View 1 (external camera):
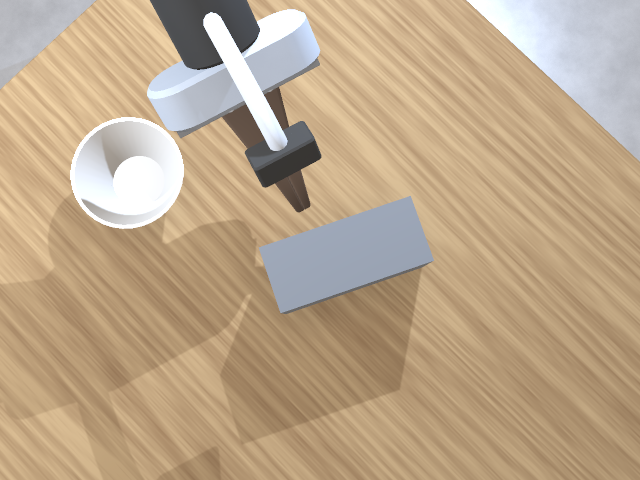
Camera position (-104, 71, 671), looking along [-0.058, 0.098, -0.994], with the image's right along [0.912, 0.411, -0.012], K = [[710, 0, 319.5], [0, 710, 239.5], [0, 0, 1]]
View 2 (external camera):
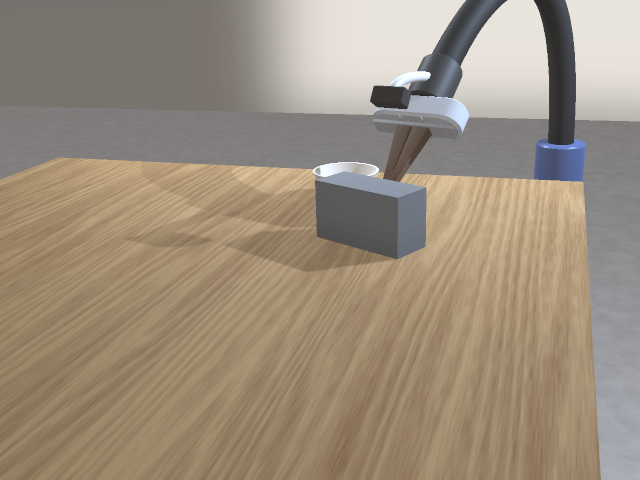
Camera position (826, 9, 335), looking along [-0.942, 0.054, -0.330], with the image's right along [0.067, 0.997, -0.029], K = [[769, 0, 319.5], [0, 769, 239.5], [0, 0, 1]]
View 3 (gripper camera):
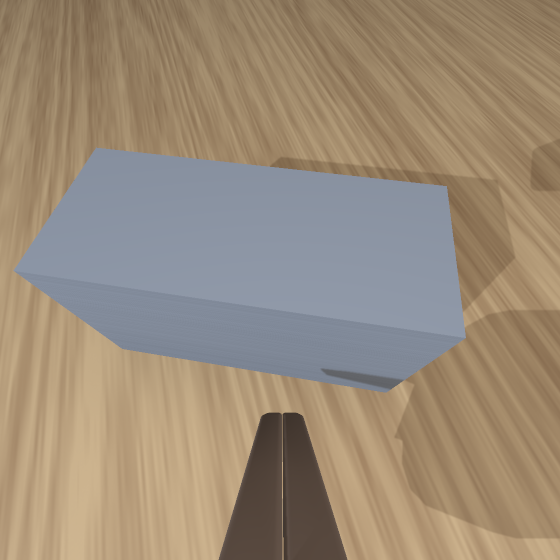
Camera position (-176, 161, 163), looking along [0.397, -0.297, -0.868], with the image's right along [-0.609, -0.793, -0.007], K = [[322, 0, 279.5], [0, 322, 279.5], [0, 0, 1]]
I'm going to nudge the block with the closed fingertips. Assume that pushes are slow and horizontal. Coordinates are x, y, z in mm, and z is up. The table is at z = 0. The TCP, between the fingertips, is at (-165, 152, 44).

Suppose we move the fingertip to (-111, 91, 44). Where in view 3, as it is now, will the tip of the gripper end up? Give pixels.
(316, 231)

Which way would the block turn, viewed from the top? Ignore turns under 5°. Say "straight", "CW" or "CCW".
CCW
